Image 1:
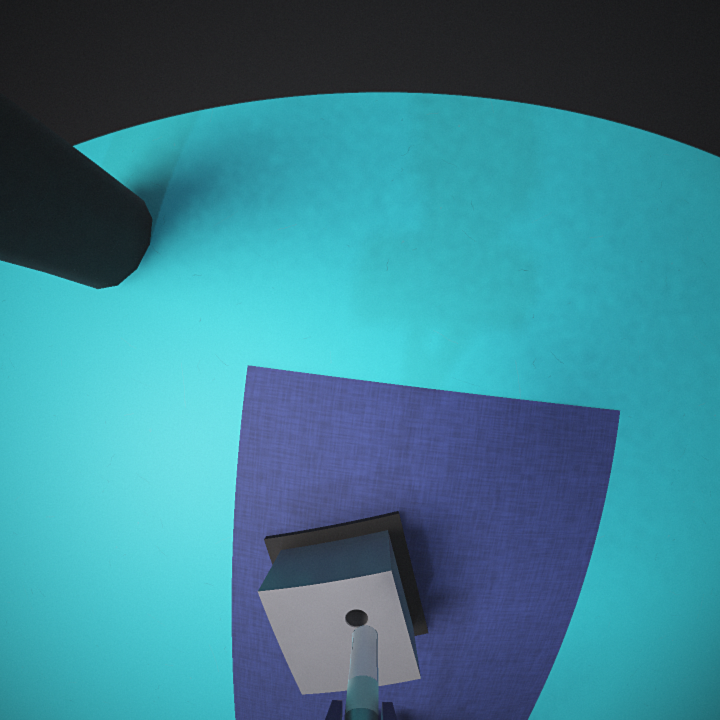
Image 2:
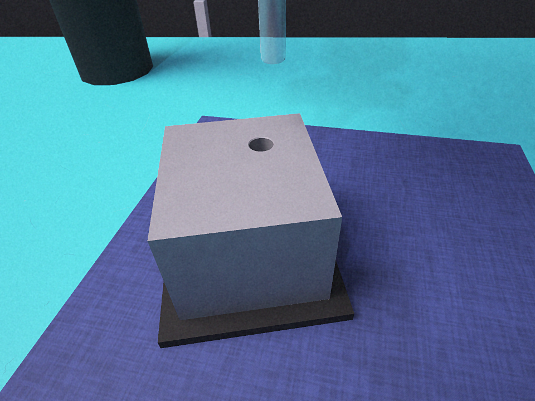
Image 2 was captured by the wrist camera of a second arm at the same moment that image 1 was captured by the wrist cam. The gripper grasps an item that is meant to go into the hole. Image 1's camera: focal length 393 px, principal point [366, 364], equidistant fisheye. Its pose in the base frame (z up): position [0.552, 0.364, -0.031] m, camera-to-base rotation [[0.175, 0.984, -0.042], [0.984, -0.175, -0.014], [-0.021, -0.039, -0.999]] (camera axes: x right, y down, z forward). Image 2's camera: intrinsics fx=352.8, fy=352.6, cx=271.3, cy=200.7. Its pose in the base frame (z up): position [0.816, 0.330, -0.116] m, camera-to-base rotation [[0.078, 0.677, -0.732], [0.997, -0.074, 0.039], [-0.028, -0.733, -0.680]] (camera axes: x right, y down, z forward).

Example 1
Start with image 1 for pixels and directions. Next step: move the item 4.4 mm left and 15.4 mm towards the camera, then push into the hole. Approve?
No. That move goes the wrong way. Shift the item 4.4 mm left and 15.4 mm away from the camera. Then guide it straight in.
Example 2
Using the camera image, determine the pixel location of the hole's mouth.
[356, 618]
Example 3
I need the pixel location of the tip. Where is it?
[365, 633]
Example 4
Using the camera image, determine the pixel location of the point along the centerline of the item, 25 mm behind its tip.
[363, 670]
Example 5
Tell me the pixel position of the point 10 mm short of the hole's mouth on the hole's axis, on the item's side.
[356, 629]
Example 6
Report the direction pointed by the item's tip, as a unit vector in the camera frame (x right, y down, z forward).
[0.02, 0.04, 1.00]
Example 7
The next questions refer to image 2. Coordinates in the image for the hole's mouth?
[261, 143]
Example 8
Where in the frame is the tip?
[273, 59]
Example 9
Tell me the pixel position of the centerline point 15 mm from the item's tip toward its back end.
[272, 23]
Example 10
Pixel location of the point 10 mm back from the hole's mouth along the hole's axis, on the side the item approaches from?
[260, 125]
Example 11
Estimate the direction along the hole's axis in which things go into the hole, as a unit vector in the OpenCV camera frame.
[0.03, 0.73, 0.68]
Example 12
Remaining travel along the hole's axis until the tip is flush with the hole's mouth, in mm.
34.1 mm
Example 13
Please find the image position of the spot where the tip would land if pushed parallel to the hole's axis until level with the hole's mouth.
[274, 127]
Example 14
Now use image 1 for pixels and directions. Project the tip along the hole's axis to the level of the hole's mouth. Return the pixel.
[366, 595]
